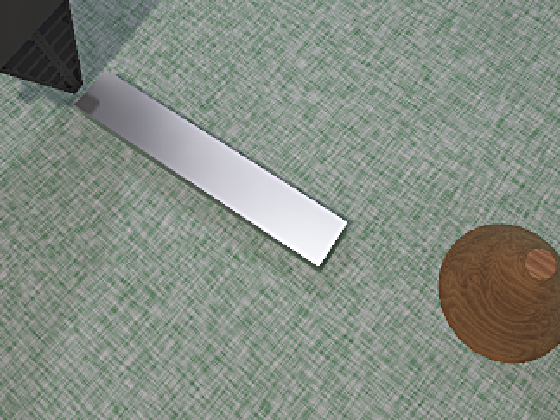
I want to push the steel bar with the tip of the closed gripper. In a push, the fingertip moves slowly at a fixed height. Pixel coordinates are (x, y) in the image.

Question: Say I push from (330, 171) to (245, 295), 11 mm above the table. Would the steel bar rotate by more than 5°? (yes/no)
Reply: yes
